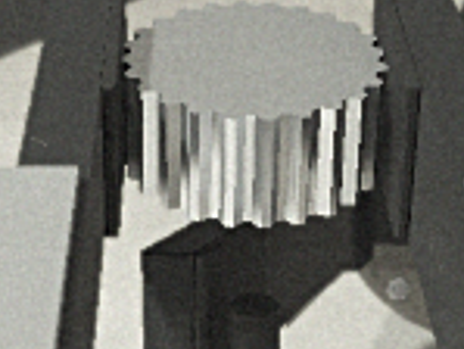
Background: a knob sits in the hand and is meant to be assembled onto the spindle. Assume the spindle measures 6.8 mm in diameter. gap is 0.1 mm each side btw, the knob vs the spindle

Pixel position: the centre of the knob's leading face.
(251, 156)
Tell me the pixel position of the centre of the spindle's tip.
(253, 300)
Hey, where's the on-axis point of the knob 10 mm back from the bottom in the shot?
(252, 88)
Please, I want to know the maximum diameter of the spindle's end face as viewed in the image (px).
41
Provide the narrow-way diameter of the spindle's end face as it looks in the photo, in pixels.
16
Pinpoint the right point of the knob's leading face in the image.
(370, 158)
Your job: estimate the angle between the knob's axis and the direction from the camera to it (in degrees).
59
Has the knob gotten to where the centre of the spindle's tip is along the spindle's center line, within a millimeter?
no
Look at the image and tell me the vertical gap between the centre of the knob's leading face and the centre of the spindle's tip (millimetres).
19.3
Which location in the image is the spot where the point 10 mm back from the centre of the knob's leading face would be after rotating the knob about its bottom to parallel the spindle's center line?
(249, 81)
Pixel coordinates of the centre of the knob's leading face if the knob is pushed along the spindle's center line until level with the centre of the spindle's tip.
(253, 295)
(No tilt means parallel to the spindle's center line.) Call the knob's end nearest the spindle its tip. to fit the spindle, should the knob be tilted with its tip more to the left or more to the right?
right
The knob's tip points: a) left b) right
a
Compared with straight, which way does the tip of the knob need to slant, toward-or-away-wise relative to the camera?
Toward the camera
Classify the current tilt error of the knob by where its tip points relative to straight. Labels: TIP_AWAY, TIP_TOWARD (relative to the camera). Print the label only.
TIP_AWAY
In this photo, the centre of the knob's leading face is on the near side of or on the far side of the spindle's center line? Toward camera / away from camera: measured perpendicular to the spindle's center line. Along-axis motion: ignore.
far side
